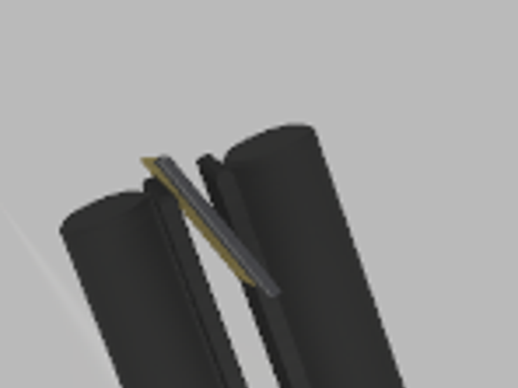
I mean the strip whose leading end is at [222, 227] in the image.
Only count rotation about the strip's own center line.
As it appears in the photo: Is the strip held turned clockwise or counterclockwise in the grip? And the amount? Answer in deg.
counterclockwise, 18 degrees
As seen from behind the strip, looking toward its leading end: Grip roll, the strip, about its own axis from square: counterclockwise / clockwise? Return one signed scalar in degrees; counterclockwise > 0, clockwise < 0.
-18
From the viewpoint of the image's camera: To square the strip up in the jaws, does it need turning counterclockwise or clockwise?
clockwise
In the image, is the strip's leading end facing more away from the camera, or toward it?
toward
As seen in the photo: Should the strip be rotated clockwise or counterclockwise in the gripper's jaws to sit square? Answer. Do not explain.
clockwise
